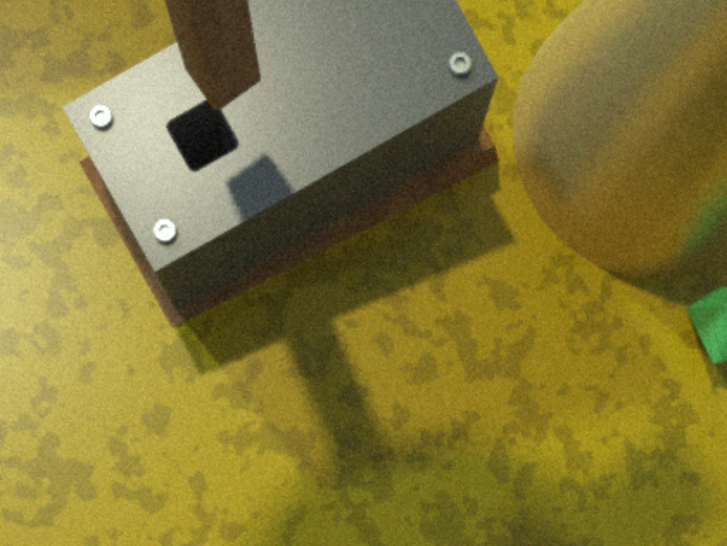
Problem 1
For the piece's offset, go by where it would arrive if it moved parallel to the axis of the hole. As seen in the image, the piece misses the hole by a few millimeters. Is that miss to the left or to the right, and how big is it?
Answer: To the right, 6 mm

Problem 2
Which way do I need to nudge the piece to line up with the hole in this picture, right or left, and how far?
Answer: Left, 6 mm

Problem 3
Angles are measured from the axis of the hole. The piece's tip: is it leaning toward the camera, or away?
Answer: toward

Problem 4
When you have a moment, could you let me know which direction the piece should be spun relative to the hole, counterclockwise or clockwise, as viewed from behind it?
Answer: Clockwise

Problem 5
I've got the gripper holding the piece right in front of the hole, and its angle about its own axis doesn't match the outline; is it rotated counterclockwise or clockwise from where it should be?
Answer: It's rotated 6° counterclockwise from where it should be.
